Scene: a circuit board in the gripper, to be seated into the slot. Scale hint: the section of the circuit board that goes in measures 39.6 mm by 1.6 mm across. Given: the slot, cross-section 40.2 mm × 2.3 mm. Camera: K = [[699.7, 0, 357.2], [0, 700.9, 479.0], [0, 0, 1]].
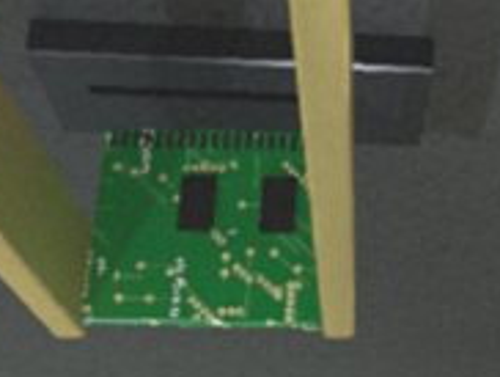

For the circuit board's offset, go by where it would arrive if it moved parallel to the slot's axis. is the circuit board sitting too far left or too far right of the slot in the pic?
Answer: too far right
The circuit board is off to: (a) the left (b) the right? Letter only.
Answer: b
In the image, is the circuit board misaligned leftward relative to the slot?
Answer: No
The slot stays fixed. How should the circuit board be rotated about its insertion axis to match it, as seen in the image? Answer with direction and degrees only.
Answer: clockwise 3 degrees
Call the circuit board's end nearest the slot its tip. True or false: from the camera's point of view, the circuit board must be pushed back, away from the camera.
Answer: True
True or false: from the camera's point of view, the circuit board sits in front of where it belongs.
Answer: True
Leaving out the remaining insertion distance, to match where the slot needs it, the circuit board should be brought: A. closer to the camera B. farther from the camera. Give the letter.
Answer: B
